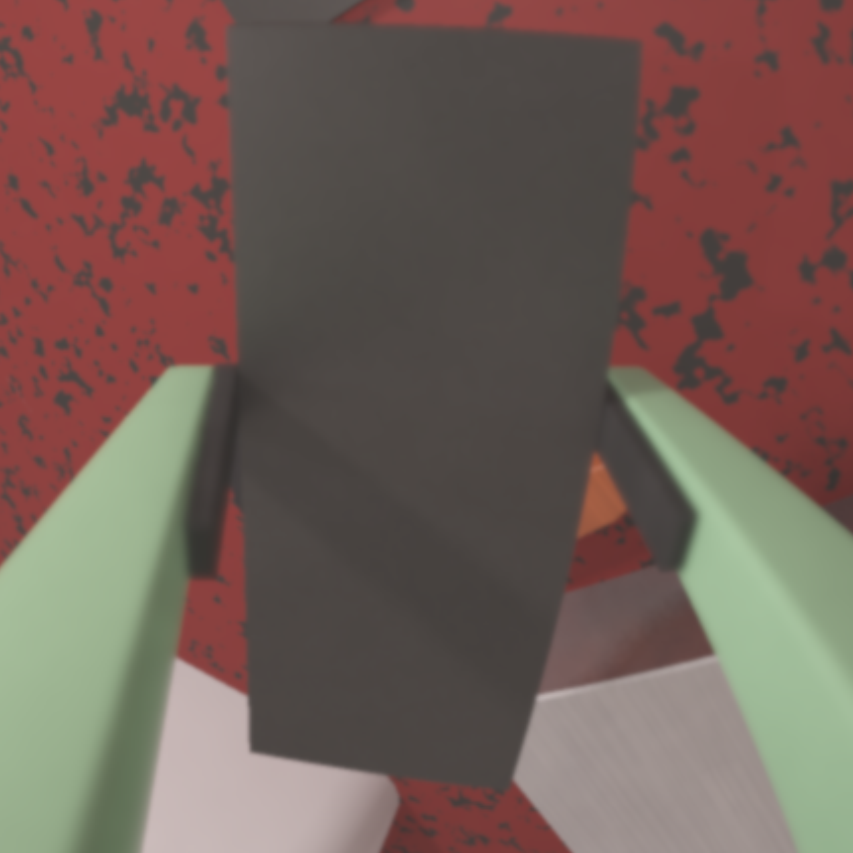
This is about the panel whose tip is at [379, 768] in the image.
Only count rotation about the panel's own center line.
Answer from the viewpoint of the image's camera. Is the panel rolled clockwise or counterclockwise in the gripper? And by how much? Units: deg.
clockwise, 12°
